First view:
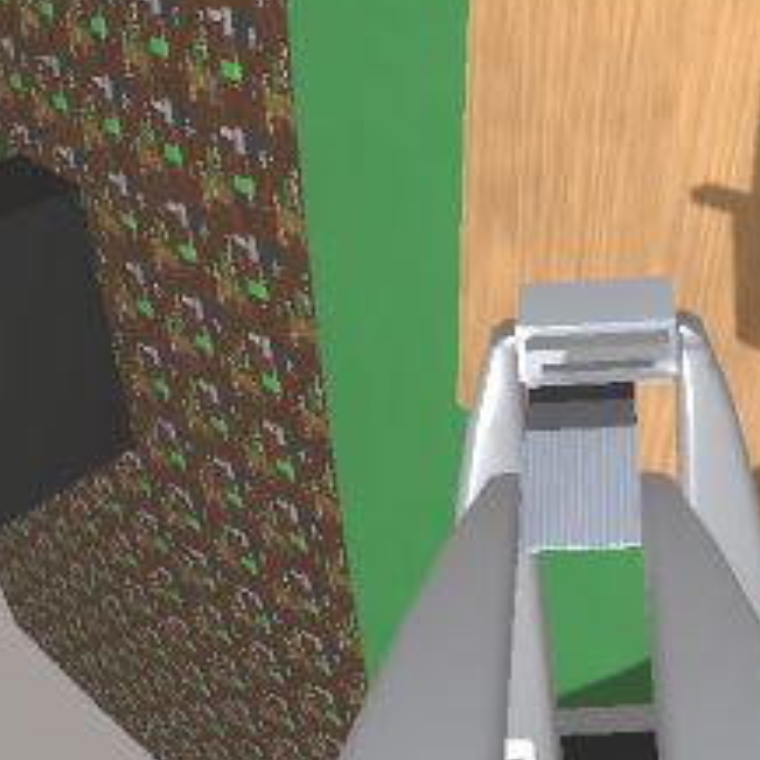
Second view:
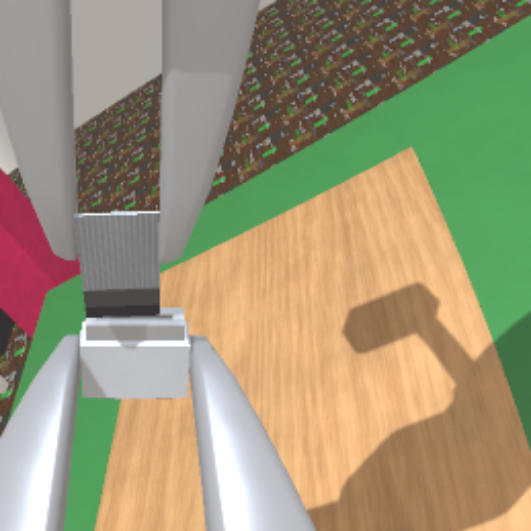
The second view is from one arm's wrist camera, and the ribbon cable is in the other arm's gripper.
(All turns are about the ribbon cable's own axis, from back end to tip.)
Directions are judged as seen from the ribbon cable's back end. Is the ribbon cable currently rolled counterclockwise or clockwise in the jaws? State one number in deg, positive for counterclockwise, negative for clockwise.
+4
